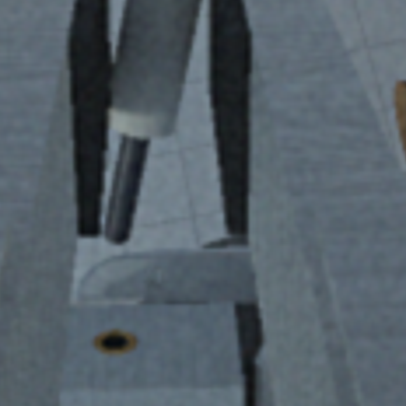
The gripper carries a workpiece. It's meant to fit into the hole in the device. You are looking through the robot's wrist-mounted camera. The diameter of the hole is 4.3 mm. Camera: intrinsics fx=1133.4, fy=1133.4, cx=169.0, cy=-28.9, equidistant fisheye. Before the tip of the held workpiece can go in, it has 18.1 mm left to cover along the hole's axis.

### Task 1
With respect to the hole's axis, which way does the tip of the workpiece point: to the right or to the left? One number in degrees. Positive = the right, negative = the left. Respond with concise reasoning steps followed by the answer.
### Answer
Tip at (115, 239)
30 mm back along its center line: (155, 39)
If it were straight, that would be at (108, 37)
The difference has a component of 47.6 px to the right
At about 7.69 px/mm, that's 47.6 / 7.69 = 6.2 mm
Its rear end leans asin(6.2 / 30) = 12° that way, so its tip points to the left
Final answer: -12

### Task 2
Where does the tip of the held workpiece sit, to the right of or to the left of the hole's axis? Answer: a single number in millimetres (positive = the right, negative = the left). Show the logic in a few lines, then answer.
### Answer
Tip at (115, 239), hole at (115, 342)
Gap along the axis ≈ 18.1 mm
Pushed straight in, it lands at (119, 345)
Its miss has a component of 4.5 px to the right
Scale that way ≈ 6.8 px/mm
Offset = 4.5 / 6.8 = 0.7 mm
Final answer: +0.7

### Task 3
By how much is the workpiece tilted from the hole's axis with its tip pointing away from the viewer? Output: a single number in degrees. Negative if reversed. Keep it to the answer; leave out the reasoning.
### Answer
-1

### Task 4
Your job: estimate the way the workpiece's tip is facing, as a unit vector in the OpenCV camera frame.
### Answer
[-0.19, 0.95, 0.24]

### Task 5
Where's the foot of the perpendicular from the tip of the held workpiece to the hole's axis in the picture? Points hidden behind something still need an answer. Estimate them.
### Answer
(110, 237)
